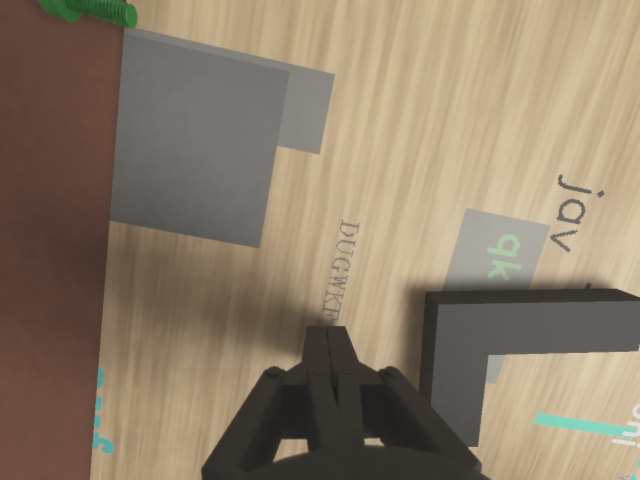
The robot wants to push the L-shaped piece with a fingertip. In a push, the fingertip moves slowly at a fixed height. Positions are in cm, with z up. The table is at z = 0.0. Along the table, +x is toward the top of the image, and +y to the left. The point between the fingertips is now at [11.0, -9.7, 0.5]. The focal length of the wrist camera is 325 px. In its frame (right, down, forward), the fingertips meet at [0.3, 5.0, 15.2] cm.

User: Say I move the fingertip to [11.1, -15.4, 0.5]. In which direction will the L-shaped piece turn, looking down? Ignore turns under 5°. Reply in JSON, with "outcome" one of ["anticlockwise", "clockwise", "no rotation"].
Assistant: {"outcome": "no rotation"}

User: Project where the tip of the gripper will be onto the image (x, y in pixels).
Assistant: [447, 342]

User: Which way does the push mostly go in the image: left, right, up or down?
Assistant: right

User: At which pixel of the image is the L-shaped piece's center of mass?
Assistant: [501, 345]

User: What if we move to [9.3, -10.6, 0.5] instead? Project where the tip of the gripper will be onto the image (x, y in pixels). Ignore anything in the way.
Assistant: [345, 379]

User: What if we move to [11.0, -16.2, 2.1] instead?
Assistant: [481, 364]
